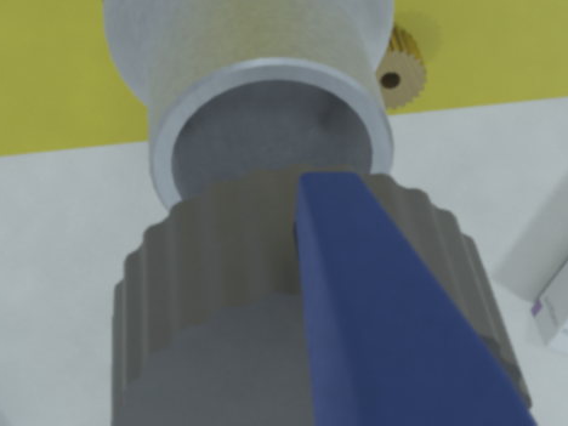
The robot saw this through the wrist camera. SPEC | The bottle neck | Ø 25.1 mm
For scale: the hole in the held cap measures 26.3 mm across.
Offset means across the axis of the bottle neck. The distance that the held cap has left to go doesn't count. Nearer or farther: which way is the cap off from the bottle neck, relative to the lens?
Nearer
